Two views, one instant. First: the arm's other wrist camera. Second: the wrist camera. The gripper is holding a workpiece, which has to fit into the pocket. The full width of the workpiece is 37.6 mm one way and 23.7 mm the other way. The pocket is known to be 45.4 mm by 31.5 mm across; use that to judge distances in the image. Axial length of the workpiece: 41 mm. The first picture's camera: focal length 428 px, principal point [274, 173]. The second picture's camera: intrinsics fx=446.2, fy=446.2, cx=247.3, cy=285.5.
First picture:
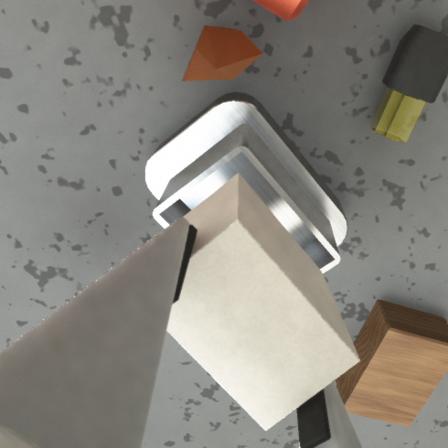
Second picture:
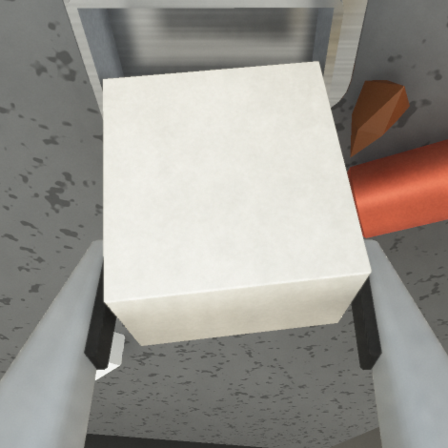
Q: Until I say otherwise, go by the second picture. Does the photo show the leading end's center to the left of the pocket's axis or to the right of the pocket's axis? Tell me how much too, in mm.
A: Right, 1.2 mm
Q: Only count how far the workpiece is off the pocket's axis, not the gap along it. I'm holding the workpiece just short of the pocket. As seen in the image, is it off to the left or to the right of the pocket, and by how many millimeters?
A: To the right, 1.2 mm
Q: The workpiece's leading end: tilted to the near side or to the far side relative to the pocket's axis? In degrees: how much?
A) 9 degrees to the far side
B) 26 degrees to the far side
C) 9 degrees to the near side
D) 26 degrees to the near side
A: C
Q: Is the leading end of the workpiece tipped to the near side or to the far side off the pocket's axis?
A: Near side
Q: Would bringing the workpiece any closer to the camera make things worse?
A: No
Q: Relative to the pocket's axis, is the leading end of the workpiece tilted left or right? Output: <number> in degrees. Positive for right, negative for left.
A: -8
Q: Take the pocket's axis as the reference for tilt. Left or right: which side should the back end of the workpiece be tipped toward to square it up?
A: Left
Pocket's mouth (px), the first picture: [249, 237]
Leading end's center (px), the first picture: [248, 249]
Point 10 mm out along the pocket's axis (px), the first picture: [248, 256]
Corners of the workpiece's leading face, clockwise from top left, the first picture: [171, 226], [238, 172], [321, 271], [257, 320]
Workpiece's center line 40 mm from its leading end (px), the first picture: [252, 328]
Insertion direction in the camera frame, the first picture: [-0.02, -0.39, 0.92]
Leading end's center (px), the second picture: [216, 118]
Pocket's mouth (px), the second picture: [211, 88]
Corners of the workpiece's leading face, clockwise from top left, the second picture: [103, 78], [318, 60], [301, 149], [134, 165]
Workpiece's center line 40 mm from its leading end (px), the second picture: [239, 307]
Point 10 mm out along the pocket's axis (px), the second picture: [209, 120]
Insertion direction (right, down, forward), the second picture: [0.00, -0.85, 0.53]
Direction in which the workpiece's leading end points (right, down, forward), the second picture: [-0.12, -0.92, 0.37]
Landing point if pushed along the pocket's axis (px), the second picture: [217, 92]
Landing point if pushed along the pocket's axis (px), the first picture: [249, 233]
